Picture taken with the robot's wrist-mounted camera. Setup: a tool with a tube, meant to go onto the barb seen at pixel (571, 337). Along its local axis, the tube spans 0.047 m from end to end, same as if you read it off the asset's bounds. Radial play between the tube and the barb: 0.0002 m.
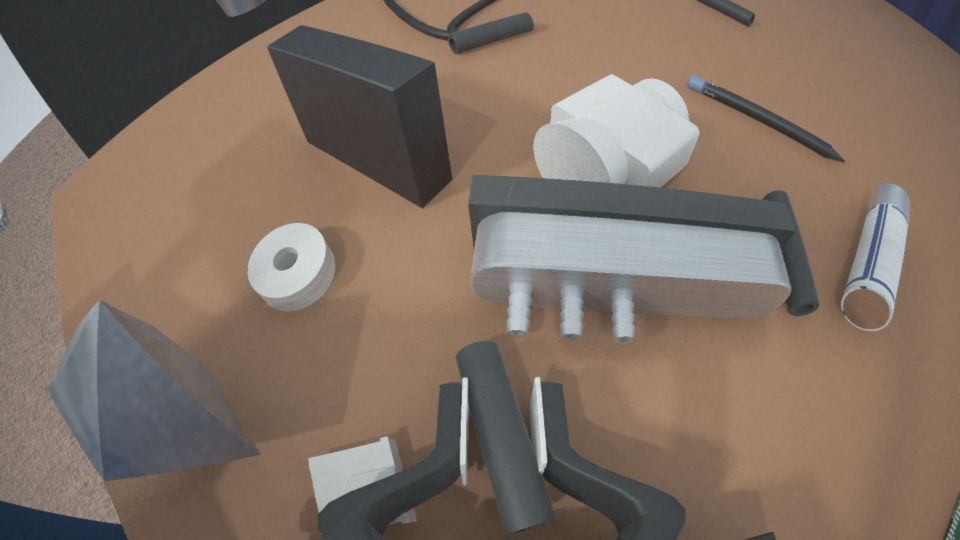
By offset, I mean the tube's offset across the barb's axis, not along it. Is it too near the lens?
No

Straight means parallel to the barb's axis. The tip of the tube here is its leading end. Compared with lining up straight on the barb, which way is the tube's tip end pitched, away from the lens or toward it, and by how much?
Away from the lens, 7°

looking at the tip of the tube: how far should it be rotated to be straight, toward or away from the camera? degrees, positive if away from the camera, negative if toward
-7°

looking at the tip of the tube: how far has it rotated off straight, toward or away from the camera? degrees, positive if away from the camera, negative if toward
+7°

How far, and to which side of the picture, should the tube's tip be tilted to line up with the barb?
22° to the right

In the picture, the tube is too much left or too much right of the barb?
Too much left

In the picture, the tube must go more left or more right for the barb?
More right

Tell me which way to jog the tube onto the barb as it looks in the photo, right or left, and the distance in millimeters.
Right, 24 millimeters
